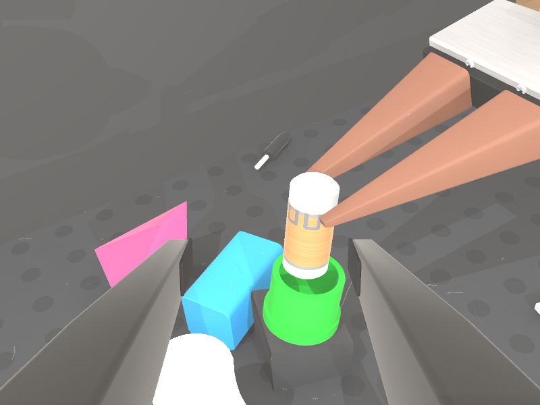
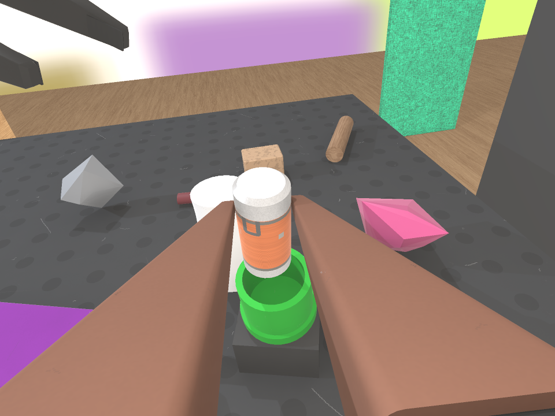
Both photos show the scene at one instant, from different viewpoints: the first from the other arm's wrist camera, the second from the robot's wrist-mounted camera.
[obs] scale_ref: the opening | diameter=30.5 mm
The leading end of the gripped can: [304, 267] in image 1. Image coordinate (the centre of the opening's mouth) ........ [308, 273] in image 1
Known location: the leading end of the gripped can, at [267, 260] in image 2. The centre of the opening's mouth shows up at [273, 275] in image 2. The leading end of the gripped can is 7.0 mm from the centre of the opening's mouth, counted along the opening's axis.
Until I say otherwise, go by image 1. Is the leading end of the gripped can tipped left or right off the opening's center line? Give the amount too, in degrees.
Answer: Right, 3 degrees
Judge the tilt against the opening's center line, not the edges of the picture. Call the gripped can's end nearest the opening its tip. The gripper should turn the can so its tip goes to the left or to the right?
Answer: So the tip goes to the left.
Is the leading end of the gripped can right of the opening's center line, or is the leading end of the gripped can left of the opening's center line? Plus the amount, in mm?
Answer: Left, 2.6 mm
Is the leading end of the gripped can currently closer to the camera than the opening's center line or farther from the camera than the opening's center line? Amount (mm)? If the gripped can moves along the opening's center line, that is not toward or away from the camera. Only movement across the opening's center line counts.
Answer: Closer, 4.0 mm
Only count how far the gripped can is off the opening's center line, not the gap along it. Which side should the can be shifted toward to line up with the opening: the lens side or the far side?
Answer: the far side
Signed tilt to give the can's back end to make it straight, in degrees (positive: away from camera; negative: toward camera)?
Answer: -3°
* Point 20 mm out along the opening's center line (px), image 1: [314, 242]
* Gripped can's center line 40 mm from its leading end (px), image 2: [262, 199]
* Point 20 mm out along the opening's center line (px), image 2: [268, 250]
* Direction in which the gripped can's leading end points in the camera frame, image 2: [0.02, 0.72, 0.70]
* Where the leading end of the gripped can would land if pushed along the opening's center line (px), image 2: [269, 268]
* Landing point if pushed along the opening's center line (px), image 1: [302, 277]
